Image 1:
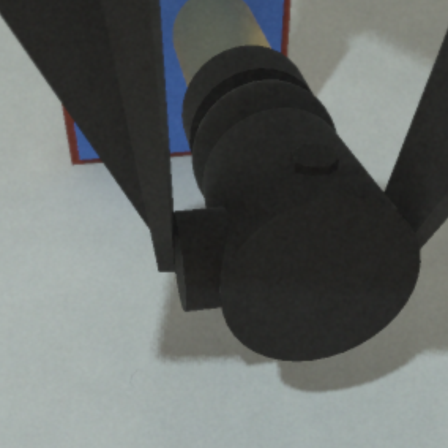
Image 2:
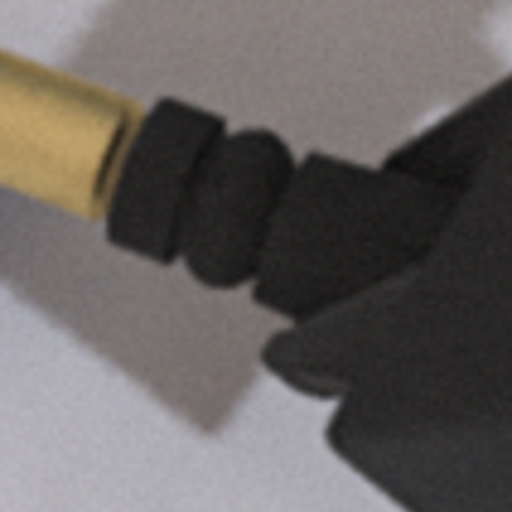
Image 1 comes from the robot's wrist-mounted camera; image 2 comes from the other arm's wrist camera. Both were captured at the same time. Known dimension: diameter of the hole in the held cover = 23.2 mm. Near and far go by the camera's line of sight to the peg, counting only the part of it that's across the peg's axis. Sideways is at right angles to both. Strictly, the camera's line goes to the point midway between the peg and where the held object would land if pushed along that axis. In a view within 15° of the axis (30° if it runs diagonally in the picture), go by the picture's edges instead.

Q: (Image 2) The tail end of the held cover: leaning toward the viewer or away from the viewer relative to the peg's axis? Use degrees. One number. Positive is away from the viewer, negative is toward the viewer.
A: 0
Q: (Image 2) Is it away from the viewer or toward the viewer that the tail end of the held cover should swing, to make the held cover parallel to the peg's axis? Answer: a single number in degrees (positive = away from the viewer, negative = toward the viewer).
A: 0
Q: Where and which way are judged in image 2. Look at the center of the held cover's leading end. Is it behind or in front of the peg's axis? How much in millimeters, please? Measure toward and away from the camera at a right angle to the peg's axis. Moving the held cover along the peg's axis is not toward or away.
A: 7.7 mm in front
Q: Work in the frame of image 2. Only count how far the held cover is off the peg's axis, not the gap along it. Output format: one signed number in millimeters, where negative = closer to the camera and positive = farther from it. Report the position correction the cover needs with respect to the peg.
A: 7.7
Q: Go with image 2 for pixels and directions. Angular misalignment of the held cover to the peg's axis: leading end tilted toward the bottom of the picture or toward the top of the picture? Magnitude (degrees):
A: 0°
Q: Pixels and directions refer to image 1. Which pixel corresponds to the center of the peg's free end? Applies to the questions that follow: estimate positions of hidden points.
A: (256, 130)
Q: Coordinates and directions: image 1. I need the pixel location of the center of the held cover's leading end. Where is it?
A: (245, 111)
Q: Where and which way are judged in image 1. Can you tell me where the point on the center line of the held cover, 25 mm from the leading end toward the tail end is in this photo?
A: (273, 174)
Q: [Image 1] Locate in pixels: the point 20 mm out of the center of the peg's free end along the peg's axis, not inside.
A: (277, 178)
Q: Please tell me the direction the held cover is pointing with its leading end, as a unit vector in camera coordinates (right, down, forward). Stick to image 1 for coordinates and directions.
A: [-0.22, -0.73, 0.65]
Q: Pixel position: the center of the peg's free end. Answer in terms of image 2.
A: (125, 164)
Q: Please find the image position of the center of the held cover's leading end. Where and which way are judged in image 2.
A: (138, 170)
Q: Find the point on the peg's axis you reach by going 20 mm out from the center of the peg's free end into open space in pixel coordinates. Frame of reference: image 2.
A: (229, 205)
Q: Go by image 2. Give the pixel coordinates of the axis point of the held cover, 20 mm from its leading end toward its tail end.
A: (246, 211)
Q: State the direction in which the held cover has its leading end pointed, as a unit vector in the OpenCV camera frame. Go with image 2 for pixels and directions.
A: [-0.92, -0.36, 0.17]
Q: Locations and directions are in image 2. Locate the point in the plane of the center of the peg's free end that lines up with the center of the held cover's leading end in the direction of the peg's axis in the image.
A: (115, 160)
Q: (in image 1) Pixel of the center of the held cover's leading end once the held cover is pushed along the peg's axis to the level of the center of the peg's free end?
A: (241, 101)
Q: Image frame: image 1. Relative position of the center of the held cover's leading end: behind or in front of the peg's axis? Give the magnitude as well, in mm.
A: 7.7 mm in front
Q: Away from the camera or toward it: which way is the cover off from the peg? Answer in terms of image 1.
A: toward
